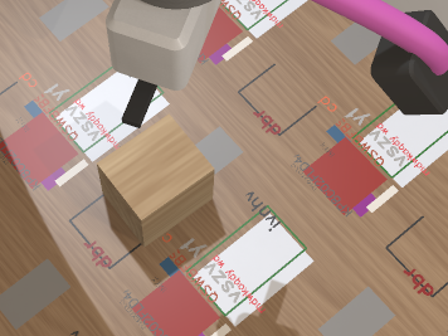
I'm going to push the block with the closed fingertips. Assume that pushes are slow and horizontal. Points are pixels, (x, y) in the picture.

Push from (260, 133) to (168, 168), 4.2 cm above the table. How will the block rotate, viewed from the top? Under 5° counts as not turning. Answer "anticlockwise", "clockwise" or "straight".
straight
